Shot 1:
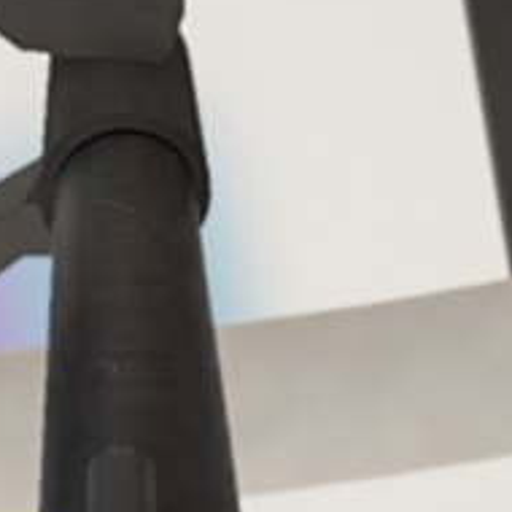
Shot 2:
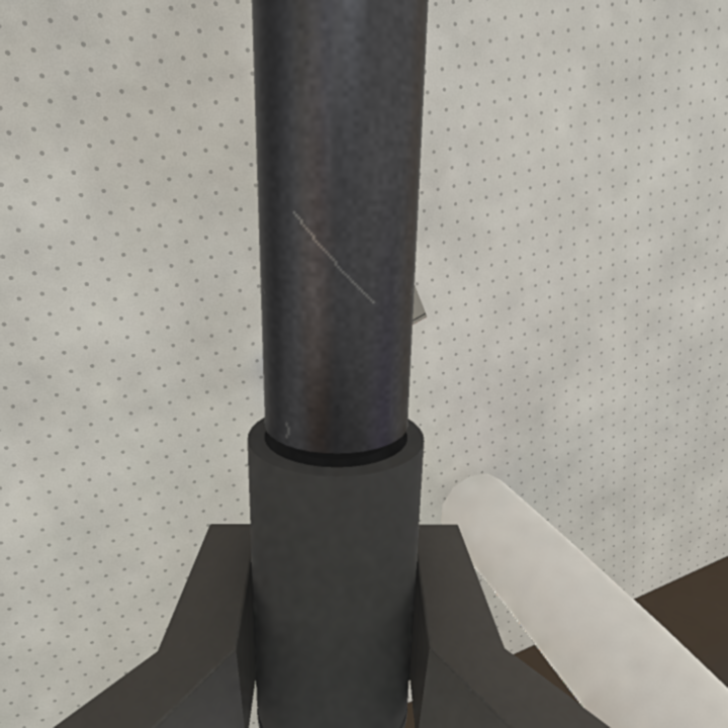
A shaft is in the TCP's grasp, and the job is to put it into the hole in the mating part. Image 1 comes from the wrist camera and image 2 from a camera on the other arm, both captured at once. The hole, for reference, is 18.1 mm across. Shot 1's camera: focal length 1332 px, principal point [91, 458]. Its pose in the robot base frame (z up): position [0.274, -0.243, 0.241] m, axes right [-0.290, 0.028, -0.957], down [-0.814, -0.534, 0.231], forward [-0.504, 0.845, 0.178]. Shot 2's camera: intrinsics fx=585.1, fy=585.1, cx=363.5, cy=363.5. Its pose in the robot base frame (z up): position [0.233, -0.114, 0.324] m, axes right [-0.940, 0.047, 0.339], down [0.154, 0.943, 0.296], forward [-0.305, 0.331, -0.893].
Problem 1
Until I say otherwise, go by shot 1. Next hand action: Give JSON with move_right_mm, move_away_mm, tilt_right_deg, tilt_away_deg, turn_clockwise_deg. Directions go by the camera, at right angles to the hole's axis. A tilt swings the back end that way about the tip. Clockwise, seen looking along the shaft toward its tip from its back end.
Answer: {"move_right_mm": 0.1, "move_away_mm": 0.0, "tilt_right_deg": 0, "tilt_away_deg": 0, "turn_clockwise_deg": 0}
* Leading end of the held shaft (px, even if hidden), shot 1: [124, 195]
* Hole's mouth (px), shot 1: [125, 195]
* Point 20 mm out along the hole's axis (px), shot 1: [128, 270]
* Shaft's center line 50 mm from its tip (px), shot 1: [134, 418]
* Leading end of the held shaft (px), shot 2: [336, 432]
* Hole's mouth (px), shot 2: [336, 434]
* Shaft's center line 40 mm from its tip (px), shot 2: [339, 86]
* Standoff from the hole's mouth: 0.2 mm
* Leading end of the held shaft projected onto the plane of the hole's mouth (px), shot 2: [336, 434]
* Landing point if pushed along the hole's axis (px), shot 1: [124, 195]

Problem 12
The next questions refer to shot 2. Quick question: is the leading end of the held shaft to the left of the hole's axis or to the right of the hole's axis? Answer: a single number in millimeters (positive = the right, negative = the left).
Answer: 0.0

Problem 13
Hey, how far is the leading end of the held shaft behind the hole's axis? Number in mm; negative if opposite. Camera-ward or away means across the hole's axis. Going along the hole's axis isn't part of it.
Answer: -0.1
